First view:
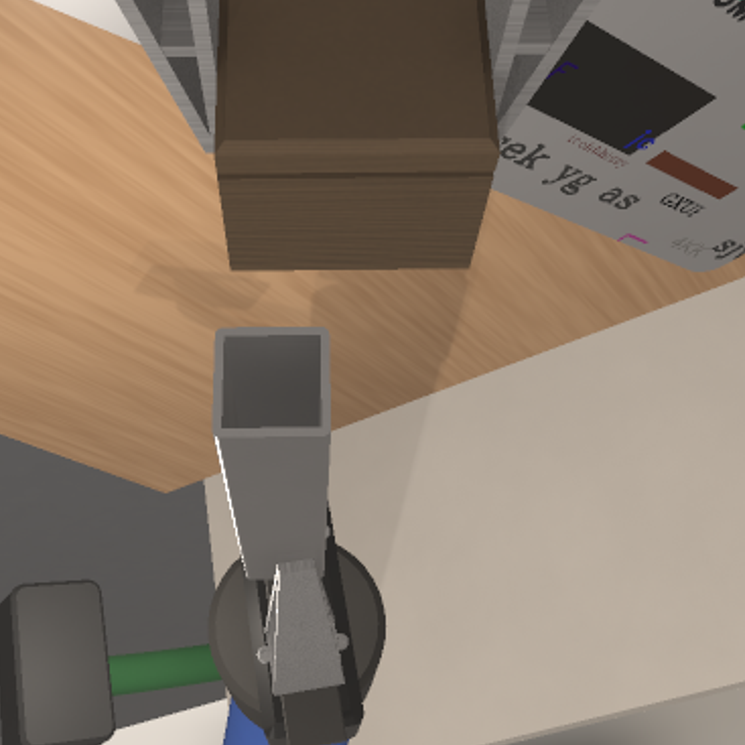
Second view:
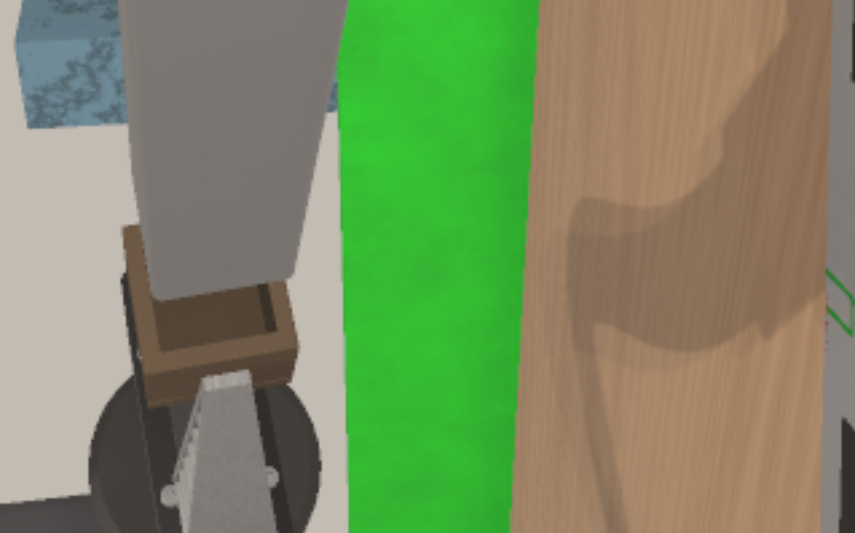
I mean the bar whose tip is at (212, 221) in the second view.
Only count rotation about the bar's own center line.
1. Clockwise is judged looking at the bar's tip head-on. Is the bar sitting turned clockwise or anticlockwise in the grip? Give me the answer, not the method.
clockwise
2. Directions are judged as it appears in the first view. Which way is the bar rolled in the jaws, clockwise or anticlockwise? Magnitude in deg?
9° clockwise
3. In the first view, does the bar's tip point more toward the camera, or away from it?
toward
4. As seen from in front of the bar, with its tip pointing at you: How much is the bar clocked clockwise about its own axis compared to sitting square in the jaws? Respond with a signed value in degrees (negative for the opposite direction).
+9
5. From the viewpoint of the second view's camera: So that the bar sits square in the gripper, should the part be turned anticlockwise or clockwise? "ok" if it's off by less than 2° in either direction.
clockwise
